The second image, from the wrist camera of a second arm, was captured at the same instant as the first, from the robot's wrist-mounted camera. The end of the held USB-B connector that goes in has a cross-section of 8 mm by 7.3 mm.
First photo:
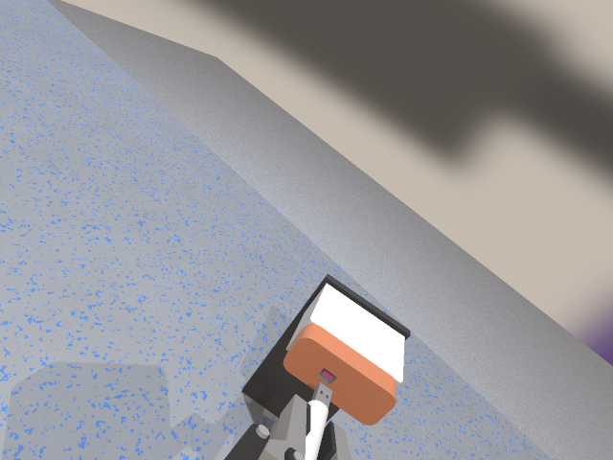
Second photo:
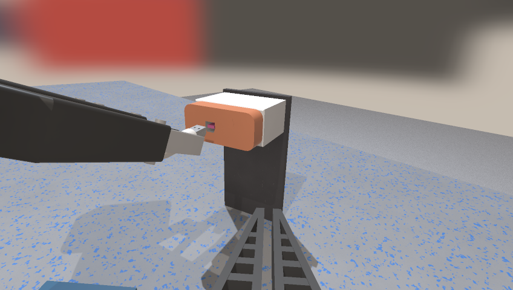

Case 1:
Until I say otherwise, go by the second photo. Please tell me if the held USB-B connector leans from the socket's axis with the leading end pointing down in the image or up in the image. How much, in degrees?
3° up
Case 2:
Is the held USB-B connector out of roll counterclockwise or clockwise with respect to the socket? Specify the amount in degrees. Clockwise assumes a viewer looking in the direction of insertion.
3° clockwise
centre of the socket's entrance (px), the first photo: (326, 377)
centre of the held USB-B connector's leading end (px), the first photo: (322, 389)
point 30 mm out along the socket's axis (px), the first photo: (313, 420)
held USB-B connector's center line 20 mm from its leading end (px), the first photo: (313, 421)
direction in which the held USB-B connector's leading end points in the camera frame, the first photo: [0.25, -0.37, 0.89]
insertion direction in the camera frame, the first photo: [0.26, -0.33, 0.91]
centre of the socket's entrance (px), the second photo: (210, 127)
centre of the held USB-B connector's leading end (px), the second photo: (201, 130)
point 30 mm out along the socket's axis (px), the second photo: (182, 138)
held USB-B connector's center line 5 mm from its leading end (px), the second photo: (197, 132)
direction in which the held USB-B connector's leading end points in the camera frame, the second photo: [0.43, -0.35, 0.84]
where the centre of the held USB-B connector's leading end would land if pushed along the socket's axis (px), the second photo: (210, 127)
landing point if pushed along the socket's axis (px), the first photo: (326, 377)
